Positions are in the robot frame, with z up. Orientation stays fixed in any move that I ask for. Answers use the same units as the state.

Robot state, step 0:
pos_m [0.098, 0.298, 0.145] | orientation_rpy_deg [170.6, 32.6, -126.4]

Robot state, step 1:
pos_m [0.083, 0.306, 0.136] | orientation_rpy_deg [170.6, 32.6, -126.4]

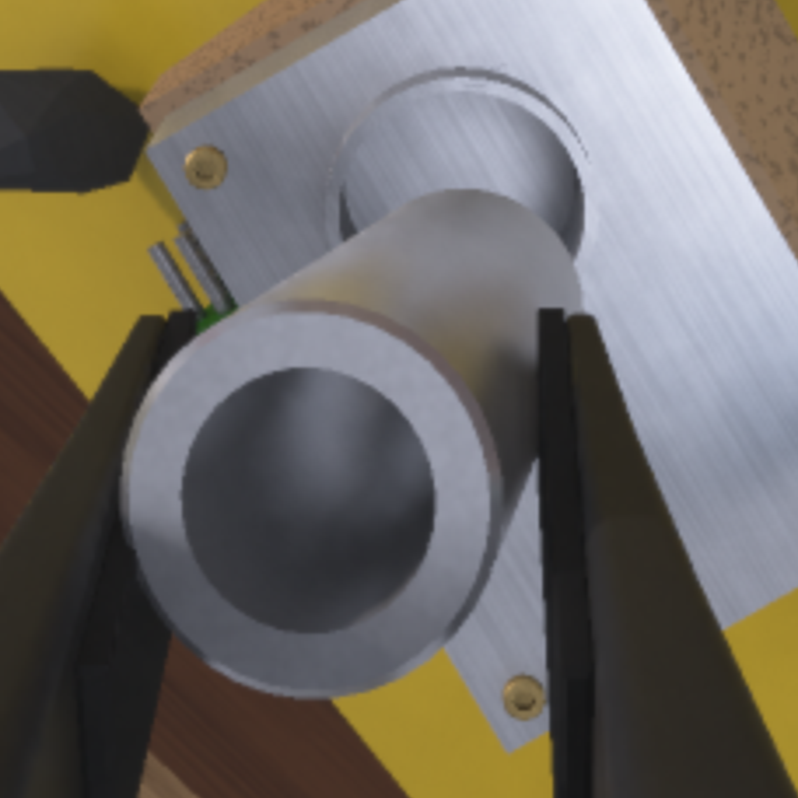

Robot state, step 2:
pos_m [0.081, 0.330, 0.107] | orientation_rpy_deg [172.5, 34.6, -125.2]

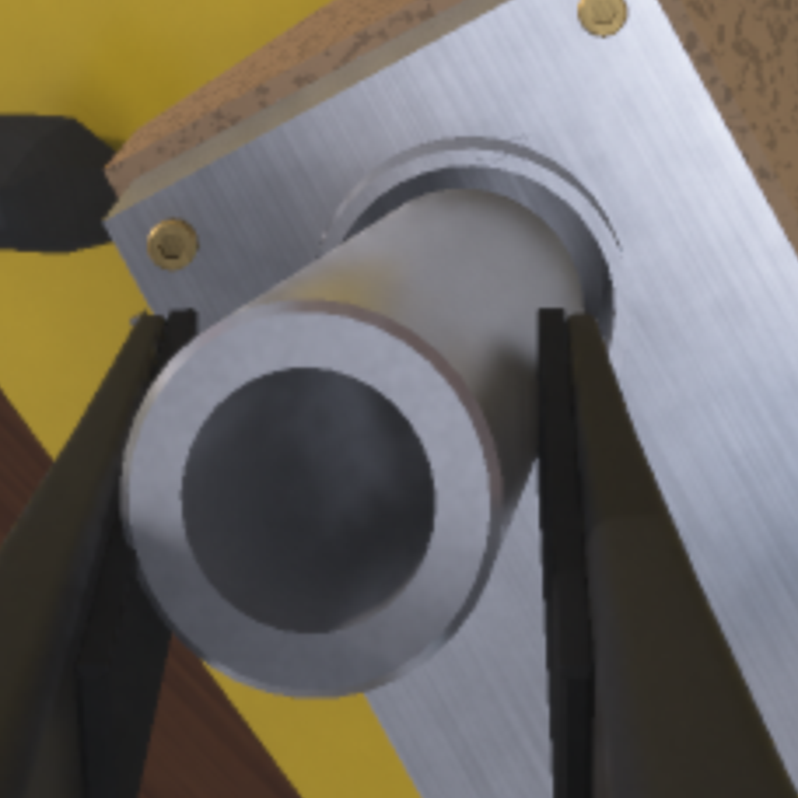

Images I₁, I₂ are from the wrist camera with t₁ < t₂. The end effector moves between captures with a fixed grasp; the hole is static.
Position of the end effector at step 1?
[0.083, 0.306, 0.136]

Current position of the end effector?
[0.081, 0.330, 0.107]

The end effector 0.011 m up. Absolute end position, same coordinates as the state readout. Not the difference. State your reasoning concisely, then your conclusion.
Now at [0.081, 0.330, 0.107]
Move by [0.000, 0.000, 0.011]
x: 0.081 + 0.000 = 0.081
y: 0.330 + 0.000 = 0.330
z: 0.107 + 0.011 = 0.118
Final answer: [0.081, 0.330, 0.118]
